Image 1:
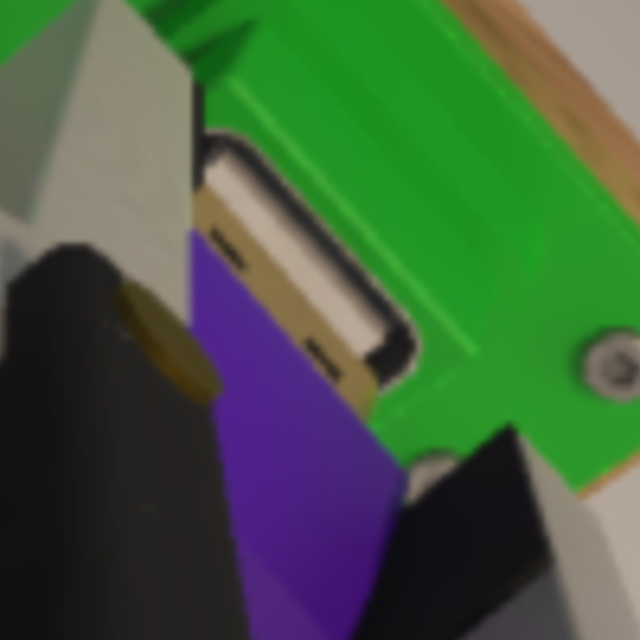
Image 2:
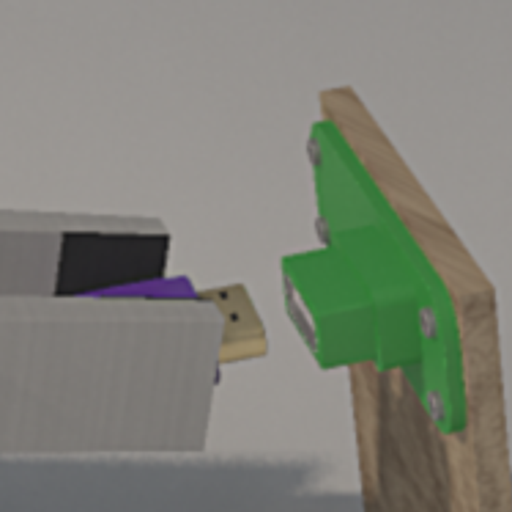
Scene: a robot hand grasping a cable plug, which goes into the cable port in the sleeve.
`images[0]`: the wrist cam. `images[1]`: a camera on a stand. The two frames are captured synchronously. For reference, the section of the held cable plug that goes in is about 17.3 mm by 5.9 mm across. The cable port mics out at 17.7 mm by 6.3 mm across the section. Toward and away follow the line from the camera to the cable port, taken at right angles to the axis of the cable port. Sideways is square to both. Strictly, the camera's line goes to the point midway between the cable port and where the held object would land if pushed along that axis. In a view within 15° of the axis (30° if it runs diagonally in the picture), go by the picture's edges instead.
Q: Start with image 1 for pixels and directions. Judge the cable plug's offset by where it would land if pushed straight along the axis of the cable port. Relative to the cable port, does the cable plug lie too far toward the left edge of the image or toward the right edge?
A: It lies too far toward the left edge.
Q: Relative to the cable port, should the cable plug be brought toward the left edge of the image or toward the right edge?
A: It should be brought toward the right edge.
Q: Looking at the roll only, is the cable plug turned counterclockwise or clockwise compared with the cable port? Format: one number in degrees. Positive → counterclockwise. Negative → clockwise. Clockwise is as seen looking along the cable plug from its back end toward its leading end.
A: 0
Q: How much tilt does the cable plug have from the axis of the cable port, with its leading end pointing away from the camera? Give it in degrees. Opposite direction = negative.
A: 1
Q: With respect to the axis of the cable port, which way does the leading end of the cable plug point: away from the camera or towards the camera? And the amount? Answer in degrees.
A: Away, 1°
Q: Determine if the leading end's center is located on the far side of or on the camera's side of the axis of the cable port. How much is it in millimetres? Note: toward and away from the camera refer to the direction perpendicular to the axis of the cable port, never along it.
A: Camera's side, 0.6 mm
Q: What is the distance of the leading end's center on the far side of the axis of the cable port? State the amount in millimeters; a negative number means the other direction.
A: -0.6
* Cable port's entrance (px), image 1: [287, 265]
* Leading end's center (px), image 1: [250, 305]
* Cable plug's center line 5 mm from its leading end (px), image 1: [228, 345]
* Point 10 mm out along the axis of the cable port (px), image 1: [251, 347]
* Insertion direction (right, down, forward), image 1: [0.22, -0.35, 0.91]
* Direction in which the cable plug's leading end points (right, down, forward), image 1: [0.24, -0.32, 0.92]
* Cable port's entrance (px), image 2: [300, 313]
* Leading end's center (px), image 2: [255, 318]
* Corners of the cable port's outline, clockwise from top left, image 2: [283, 271], [313, 319], [317, 356], [287, 306]
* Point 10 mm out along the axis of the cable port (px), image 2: [237, 326]
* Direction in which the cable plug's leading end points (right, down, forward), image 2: [0.95, -0.20, 0.23]
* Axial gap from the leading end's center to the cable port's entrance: 6.9 mm
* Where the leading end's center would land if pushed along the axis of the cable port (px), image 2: [298, 309]
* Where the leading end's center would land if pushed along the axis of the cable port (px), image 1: [275, 250]
